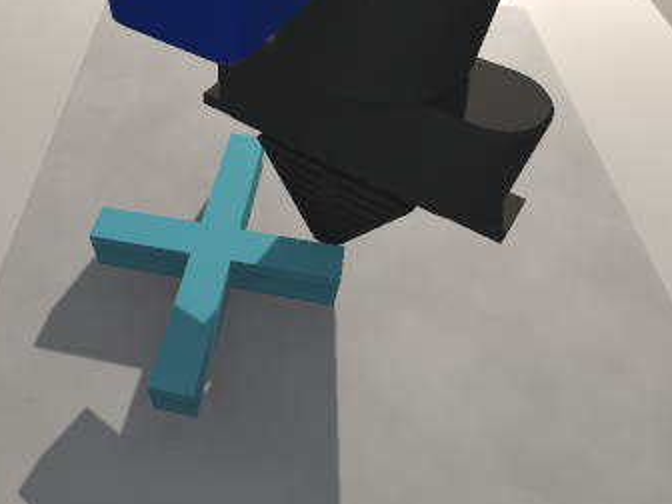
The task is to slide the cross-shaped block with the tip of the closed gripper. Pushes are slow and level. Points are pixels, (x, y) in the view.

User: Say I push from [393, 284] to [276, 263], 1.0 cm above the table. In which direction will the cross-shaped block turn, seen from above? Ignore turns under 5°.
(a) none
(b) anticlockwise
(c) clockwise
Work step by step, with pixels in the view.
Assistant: In the view, it goes mostly left.
The center of mass is at [216, 255].
The push's line passes through the center of mass.
Pushing left, through the center of mass, slides it with almost no turn.
Answer: a
